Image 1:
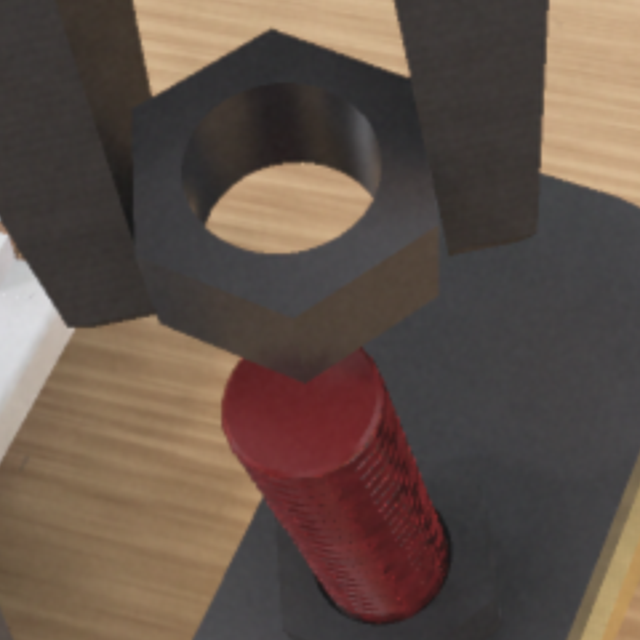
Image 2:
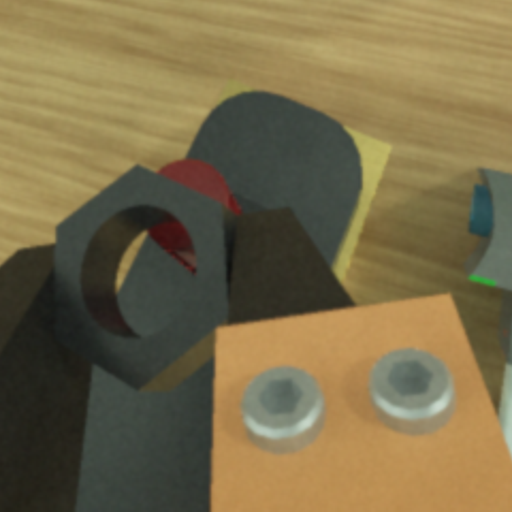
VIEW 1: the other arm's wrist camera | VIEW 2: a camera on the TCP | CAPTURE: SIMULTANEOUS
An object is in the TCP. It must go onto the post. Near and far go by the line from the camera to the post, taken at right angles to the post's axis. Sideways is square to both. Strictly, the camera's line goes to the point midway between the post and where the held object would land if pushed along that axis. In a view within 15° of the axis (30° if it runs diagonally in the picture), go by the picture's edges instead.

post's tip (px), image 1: [300, 398]
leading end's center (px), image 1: [294, 241]
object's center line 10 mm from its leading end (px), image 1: [281, 167]
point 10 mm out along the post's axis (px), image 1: [269, 340]
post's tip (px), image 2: [184, 203]
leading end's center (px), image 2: [168, 280]
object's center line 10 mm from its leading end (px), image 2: [138, 269]
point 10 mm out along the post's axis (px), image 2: [168, 183]
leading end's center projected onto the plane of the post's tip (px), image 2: [176, 286]
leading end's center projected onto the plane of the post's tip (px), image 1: [308, 273]

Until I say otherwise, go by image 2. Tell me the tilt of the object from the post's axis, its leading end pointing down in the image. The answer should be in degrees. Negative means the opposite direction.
-1

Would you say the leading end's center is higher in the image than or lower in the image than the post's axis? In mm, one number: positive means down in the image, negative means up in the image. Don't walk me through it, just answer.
9.8

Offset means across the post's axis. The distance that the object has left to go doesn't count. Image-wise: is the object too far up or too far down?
Too far down

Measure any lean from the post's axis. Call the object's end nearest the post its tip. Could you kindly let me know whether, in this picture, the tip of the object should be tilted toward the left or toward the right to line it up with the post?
The tip should be tilted toward the left.
